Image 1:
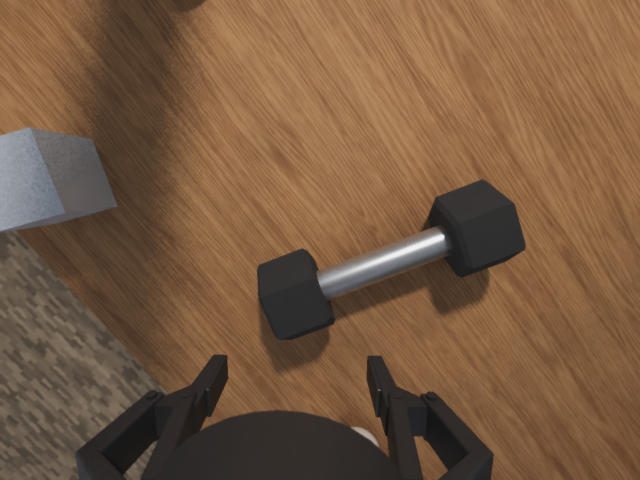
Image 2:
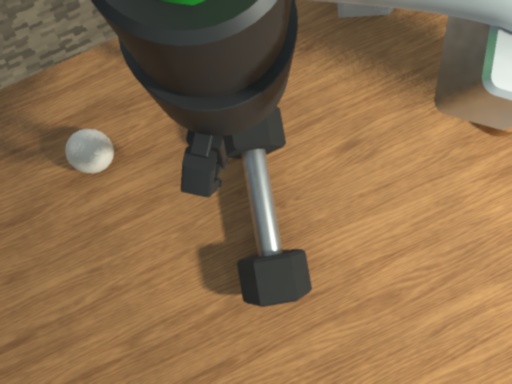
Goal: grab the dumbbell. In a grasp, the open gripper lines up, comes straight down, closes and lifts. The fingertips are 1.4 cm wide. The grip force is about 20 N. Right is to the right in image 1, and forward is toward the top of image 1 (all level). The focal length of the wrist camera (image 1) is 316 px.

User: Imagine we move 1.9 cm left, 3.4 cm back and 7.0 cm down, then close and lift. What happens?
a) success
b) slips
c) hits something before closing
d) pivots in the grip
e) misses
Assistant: e
